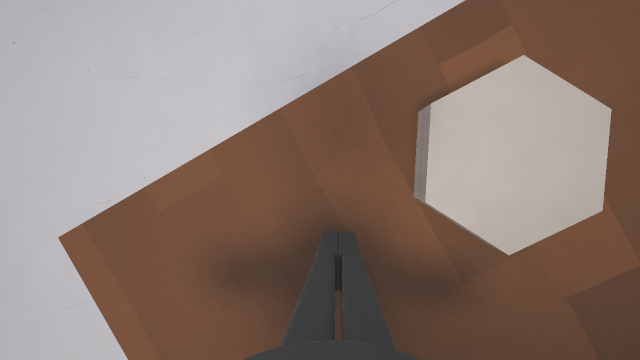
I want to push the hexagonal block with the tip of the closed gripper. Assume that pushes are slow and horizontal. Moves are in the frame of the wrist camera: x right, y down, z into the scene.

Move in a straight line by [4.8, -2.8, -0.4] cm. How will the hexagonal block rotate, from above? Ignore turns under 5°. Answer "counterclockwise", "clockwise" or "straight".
straight
